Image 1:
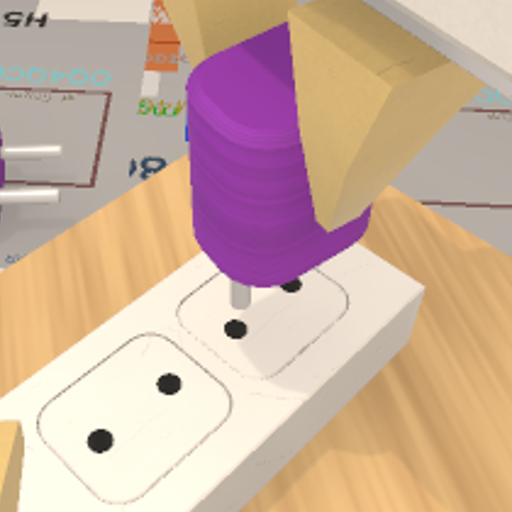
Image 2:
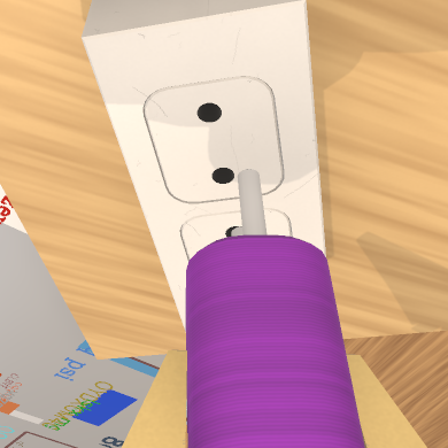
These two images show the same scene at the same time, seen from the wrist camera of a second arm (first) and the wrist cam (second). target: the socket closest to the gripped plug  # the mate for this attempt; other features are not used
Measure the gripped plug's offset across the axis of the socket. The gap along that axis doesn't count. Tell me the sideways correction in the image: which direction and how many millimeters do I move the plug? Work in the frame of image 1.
Left, 2.1 mm

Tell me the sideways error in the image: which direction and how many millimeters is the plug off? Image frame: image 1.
Right, 2.1 mm

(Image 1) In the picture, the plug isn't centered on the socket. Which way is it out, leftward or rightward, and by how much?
Rightward, 2.1 mm

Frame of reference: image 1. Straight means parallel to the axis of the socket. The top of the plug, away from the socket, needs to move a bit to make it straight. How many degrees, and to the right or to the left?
3° to the right

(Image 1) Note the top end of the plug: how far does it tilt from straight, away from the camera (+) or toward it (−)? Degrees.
-6°

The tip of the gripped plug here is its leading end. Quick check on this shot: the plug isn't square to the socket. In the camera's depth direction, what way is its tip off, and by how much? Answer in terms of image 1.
Away from the camera, 6°

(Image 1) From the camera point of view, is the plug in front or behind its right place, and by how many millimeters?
In front, 5.9 mm

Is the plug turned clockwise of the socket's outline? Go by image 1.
Yes.

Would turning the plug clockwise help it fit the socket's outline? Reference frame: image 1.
No.
